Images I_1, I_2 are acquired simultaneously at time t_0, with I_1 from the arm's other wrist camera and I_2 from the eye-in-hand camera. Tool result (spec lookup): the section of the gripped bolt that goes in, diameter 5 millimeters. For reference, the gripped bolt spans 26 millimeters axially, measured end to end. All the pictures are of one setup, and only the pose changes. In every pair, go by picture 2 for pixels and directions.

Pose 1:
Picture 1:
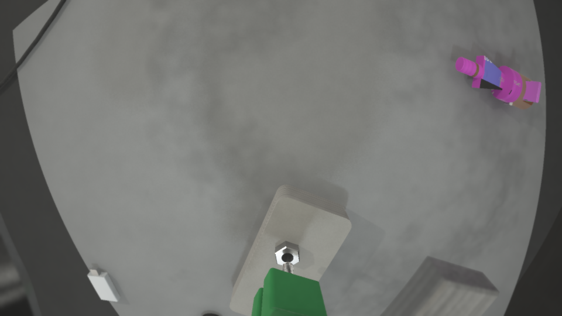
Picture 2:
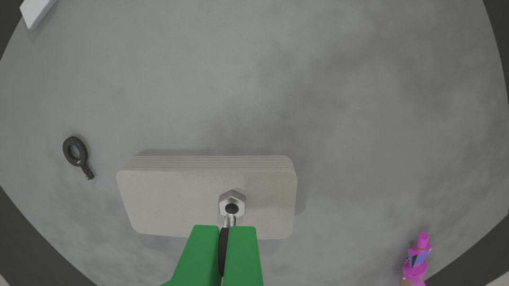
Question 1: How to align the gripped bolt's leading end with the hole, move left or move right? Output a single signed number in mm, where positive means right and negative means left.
0

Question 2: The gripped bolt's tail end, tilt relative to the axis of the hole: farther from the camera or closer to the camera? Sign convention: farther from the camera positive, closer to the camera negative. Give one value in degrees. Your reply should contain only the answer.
0

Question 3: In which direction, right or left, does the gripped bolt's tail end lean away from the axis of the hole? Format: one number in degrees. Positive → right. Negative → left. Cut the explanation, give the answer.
0
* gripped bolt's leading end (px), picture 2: (230, 218)
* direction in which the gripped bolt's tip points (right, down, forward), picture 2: [0.00, -0.39, 0.92]

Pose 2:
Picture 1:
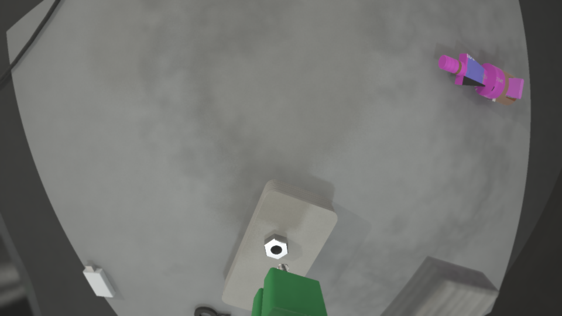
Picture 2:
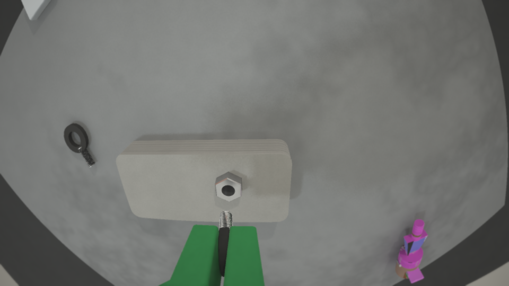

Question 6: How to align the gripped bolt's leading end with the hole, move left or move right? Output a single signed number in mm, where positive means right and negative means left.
-1

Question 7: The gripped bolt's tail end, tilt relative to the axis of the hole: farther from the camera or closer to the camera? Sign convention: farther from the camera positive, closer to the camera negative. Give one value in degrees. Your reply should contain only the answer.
+3

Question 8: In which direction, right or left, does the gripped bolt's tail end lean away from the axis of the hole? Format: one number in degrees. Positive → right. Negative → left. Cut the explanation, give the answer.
+5
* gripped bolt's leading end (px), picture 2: (226, 214)
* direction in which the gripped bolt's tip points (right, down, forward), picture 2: [-0.07, -0.48, 0.88]

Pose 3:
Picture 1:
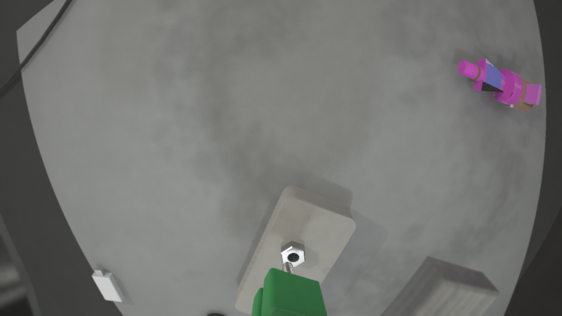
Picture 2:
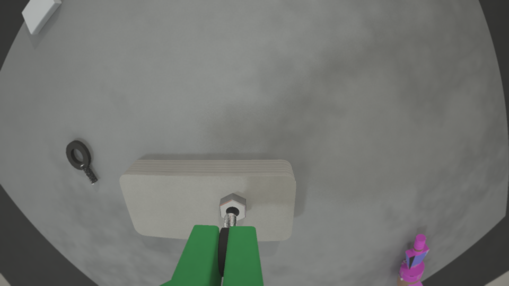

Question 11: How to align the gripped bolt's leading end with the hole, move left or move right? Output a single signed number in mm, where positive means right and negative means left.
0

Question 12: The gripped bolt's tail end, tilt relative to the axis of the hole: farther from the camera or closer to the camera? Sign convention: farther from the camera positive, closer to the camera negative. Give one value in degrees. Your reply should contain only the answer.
+1

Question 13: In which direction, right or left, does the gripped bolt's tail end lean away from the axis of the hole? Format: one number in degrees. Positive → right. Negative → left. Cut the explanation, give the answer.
0
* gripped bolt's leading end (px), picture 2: (230, 217)
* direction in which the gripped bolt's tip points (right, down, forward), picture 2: [0.00, -0.40, 0.91]
